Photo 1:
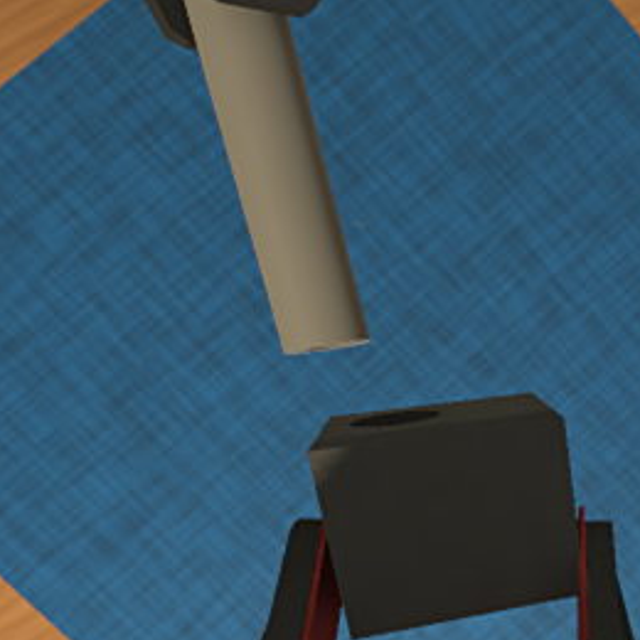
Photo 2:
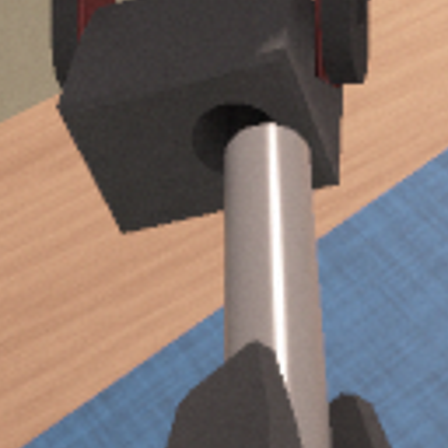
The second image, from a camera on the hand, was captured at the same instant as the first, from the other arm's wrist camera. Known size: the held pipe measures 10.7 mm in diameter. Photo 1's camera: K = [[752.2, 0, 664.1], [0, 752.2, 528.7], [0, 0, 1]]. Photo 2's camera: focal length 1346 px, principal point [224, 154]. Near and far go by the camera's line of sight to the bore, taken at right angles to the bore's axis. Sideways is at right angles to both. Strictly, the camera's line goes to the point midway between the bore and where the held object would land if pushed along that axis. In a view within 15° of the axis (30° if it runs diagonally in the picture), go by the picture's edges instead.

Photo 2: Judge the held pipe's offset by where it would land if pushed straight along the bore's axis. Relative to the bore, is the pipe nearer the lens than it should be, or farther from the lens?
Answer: Nearer

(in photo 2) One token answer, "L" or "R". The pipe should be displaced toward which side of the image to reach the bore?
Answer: L

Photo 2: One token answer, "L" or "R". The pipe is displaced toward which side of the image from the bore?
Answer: R

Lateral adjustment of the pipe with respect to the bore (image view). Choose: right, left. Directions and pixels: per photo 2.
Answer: Left

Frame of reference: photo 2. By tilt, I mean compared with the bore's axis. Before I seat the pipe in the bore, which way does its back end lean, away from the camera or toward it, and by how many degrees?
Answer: Away from the camera, by 4 degrees.

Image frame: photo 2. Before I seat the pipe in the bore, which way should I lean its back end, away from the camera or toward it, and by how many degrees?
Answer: Toward the camera, by 4 degrees.

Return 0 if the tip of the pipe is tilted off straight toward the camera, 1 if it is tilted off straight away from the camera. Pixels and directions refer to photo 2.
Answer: 0

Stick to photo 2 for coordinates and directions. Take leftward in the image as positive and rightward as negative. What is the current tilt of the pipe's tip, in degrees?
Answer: 6°
